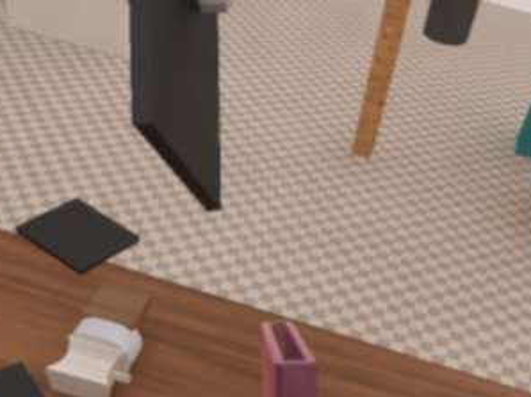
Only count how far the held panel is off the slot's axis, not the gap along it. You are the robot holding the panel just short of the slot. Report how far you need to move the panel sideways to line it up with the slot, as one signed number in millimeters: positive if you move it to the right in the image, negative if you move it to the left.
+19.9 mm

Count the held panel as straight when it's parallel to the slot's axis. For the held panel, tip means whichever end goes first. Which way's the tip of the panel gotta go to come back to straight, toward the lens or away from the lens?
Away
